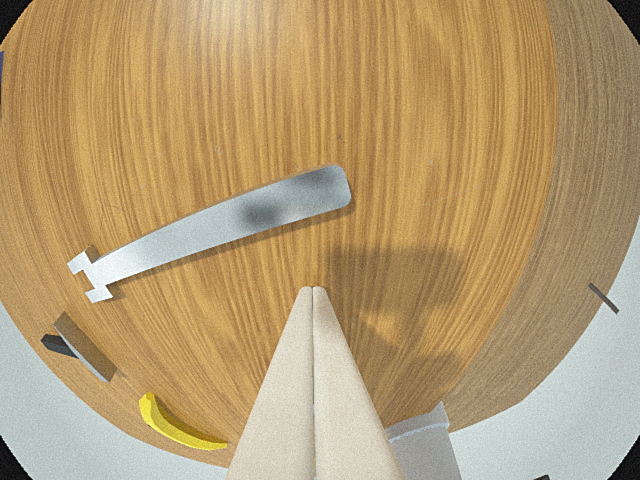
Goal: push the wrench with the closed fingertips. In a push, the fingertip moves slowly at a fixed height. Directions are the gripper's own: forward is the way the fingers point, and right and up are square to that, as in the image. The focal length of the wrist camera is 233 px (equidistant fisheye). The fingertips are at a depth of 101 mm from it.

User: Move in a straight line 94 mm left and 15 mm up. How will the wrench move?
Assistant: It slides along with almost no turn.

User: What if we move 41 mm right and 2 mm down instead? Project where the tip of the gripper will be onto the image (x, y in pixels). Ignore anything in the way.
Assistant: (399, 292)

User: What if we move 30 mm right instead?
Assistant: (377, 289)
